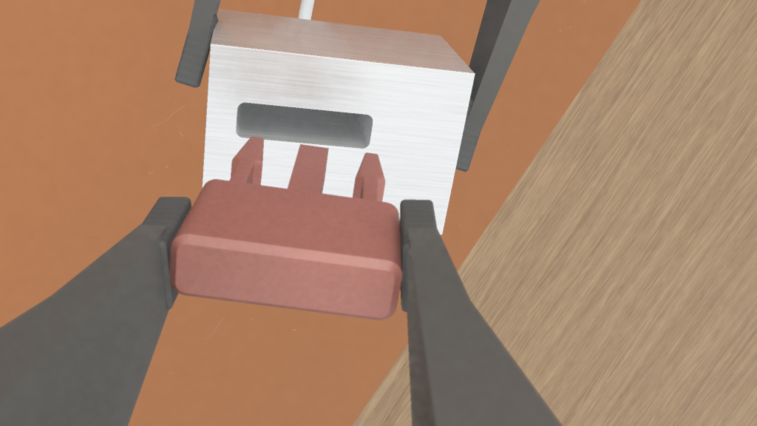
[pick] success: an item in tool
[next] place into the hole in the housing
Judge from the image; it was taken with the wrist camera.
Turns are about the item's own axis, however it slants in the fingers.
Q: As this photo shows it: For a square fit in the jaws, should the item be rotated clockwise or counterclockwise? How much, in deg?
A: counterclockwise, 8°
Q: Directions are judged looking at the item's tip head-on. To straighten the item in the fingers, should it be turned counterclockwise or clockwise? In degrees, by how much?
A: clockwise, 8°
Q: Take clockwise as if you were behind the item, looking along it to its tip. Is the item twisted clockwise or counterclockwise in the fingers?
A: clockwise
